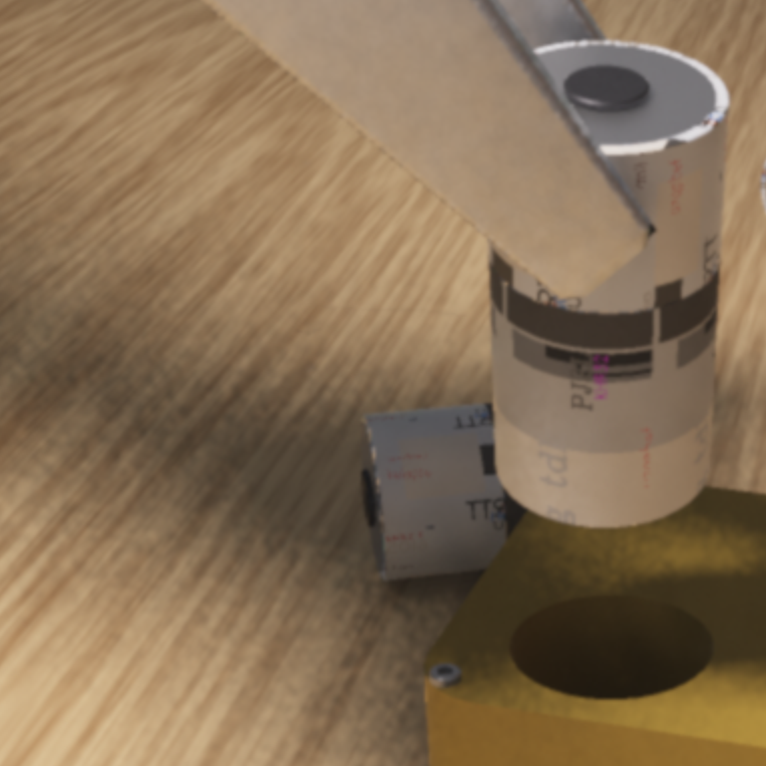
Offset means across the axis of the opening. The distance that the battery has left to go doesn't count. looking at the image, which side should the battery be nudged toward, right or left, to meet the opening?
right

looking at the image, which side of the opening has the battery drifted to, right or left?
left

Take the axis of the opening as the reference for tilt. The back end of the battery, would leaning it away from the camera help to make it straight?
Yes

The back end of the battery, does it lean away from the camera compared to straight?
No

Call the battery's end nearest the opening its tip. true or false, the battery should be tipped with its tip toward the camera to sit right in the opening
true
